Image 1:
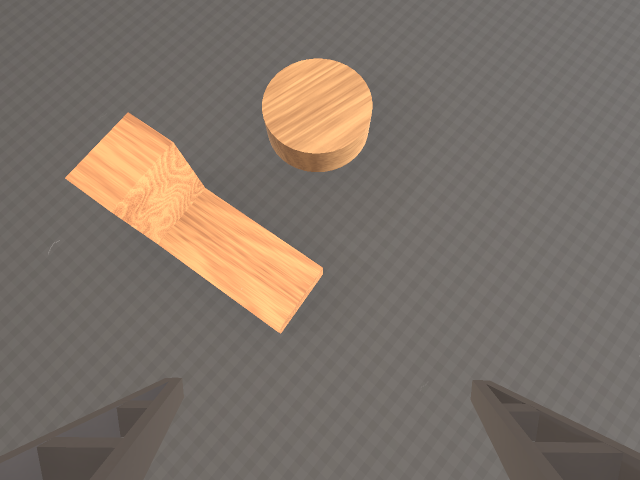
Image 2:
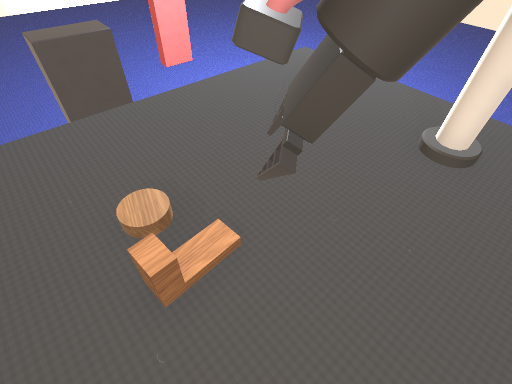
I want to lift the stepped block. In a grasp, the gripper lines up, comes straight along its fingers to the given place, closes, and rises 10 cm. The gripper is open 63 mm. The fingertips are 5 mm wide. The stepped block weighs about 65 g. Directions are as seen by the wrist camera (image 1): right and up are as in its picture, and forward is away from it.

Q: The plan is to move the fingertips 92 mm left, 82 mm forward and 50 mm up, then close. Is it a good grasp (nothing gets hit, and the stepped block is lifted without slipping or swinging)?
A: No.

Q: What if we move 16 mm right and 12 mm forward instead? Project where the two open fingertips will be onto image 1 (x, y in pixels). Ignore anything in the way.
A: (262, 369) and (515, 371)

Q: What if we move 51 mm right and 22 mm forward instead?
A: (396, 358) and (629, 359)

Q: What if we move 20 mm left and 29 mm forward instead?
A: (147, 350) and (362, 351)
